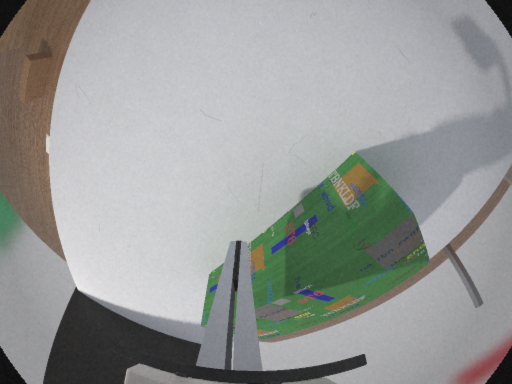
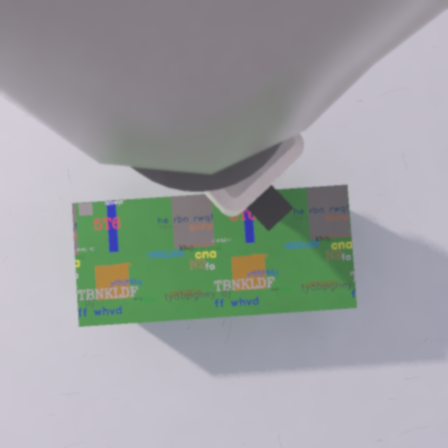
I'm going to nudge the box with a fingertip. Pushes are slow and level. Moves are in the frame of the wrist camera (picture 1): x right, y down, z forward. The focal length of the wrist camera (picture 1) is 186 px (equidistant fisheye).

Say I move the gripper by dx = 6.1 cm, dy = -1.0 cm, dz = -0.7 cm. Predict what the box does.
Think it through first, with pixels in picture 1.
The push goes from [239, 247] to [336, 232].
In picture 1, it goes mostly right.
The center of mass is at [302, 278].
The push's line passes above the center of mass.
Pushing right, above the center of mass, turns it clockwise.
Answer: It slides, and turns clockwise by about 15° (seen from above).

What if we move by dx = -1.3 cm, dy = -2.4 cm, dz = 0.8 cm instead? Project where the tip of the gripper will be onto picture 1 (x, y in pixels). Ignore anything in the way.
[221, 209]

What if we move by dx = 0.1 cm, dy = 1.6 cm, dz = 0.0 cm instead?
[240, 269]
